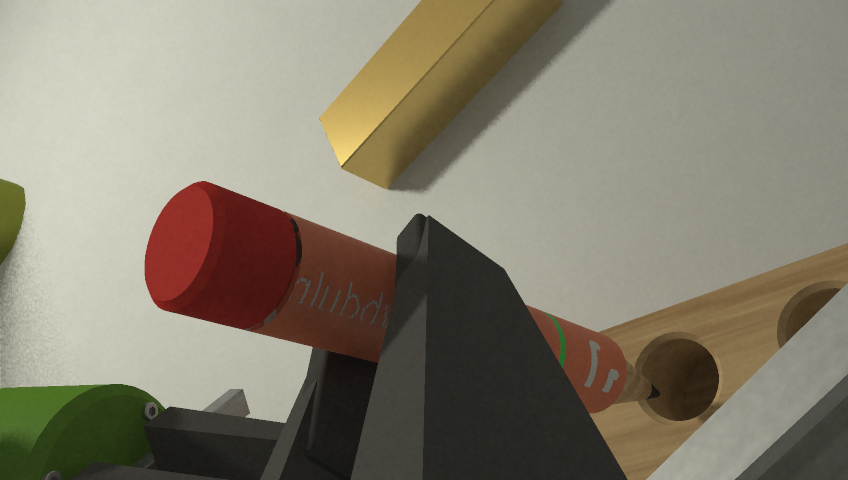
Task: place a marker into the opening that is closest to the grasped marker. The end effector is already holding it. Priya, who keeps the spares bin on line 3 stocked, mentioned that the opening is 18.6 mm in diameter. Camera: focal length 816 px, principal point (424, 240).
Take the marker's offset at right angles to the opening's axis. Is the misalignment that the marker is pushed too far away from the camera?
Yes
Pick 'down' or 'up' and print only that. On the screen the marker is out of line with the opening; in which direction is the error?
down
